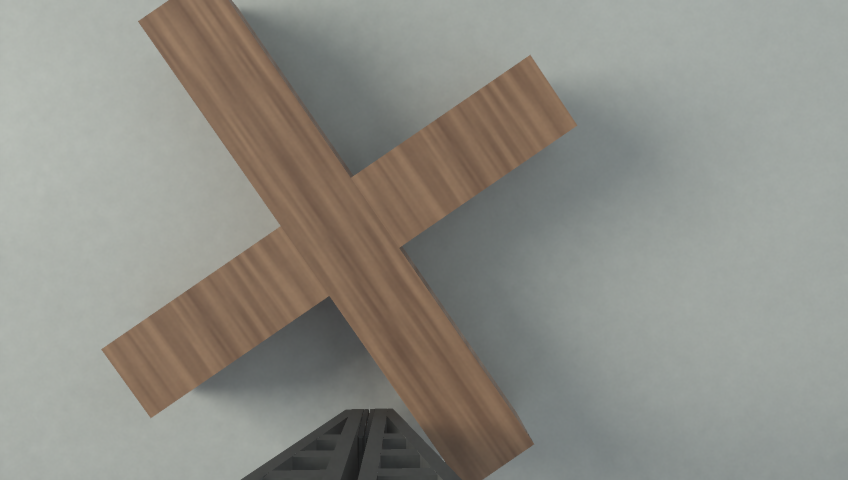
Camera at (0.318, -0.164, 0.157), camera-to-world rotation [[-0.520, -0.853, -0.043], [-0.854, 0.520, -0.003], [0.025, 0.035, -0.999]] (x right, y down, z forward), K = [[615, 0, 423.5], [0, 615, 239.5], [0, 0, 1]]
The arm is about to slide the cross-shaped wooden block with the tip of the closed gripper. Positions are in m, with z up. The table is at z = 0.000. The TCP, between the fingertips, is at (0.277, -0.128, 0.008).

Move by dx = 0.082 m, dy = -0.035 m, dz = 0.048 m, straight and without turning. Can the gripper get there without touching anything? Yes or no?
No
